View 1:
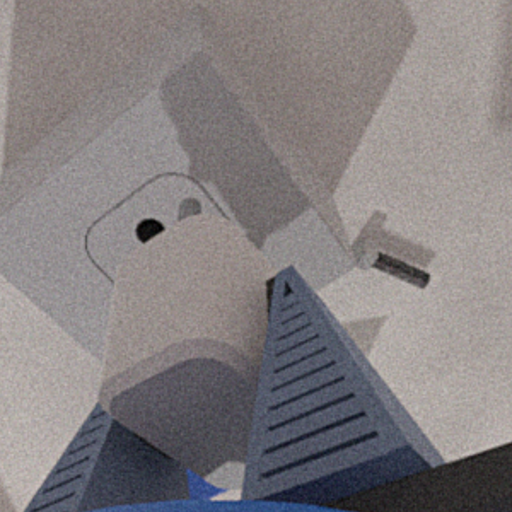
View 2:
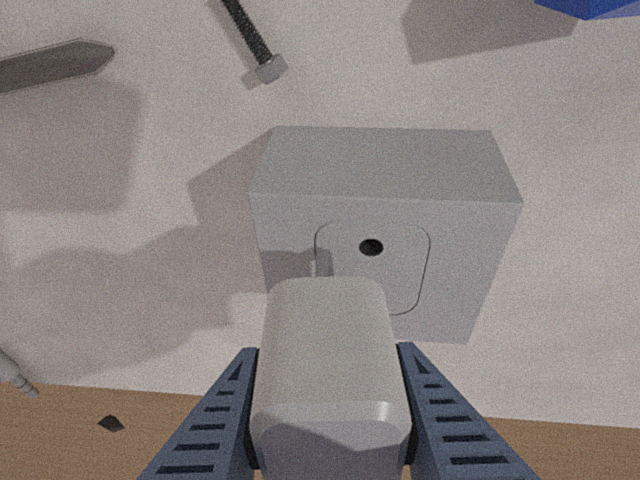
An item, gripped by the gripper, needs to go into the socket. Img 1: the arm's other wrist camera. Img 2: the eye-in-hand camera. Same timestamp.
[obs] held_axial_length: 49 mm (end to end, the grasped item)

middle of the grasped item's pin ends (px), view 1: [219, 236]
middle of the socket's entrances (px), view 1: [179, 263]
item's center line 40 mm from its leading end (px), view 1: [219, 387]
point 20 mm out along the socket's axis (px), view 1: [177, 316]
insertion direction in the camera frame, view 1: [-0.01, -0.65, 0.76]
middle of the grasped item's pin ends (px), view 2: [325, 281]
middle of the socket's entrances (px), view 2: [369, 272]
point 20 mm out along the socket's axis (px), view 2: [367, 334]
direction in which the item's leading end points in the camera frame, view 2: [-0.01, -0.58, 0.81]
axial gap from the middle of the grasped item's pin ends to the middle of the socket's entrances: 3.1 mm
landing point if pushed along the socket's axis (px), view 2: [326, 273]
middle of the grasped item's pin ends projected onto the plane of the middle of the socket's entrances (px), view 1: [219, 228]
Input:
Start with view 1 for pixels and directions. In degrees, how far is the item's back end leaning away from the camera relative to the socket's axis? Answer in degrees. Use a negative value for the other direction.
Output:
10
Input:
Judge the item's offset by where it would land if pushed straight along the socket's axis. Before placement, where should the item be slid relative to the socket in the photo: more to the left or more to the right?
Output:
It should be slid more to the left.
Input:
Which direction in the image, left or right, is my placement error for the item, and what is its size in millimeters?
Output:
Right, 8.6 mm
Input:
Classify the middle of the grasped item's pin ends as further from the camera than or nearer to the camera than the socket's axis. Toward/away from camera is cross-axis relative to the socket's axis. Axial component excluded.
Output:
nearer
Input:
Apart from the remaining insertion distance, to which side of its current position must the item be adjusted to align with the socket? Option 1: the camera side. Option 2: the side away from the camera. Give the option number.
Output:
2
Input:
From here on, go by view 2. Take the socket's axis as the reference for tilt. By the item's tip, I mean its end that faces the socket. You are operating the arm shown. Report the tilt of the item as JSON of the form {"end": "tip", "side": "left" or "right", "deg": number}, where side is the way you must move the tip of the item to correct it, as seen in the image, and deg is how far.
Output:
{"end": "tip", "side": "right", "deg": 7}
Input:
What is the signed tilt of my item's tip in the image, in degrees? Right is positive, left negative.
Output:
-7°
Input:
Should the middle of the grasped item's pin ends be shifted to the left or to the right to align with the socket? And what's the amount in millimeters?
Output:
right, 11.8 mm
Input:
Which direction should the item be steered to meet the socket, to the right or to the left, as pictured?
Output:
It should be steered to the right.
